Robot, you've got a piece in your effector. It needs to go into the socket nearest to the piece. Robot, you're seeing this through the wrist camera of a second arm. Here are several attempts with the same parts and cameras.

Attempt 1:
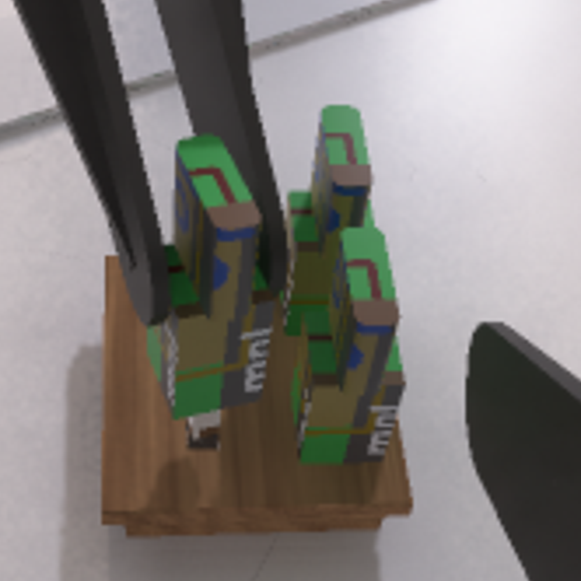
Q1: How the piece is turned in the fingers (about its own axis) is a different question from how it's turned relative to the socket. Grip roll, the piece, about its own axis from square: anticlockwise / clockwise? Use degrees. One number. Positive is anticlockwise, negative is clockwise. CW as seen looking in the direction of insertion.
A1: 0

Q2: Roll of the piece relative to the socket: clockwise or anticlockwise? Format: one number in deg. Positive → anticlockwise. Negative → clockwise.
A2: 15

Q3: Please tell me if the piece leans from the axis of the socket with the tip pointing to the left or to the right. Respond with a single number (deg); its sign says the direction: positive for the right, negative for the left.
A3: -1

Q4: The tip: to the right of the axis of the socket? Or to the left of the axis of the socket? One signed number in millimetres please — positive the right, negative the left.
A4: -0.6

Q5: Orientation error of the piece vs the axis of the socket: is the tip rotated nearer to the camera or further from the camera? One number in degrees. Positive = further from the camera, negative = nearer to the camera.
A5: -4
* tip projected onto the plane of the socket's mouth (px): (198, 437)
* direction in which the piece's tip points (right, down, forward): [-0.08, 0.64, 0.76]

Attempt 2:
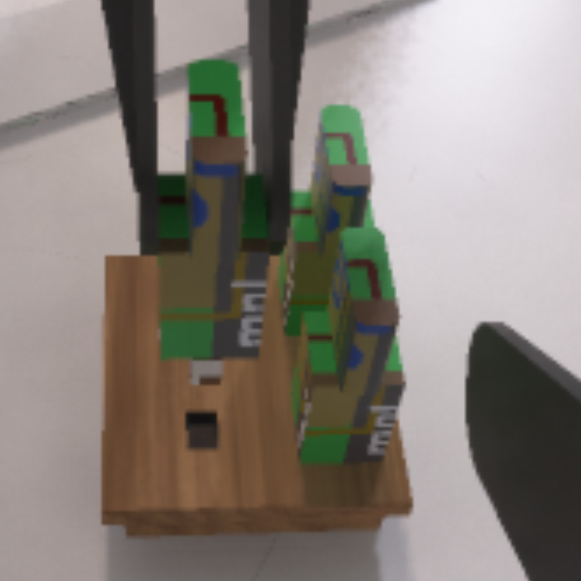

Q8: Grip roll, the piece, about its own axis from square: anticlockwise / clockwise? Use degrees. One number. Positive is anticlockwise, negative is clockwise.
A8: 0

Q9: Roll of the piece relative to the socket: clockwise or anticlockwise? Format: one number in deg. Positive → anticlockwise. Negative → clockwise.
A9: 0

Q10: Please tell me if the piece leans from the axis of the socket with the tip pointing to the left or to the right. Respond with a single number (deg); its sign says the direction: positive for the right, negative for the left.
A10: 0

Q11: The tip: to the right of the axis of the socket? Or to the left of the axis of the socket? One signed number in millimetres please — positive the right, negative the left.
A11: 0.0

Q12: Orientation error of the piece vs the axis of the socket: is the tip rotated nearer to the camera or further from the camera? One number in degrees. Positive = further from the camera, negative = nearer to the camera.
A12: 0
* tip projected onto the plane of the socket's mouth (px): (202, 430)
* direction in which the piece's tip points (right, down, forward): [-0.06, 0.59, 0.81]
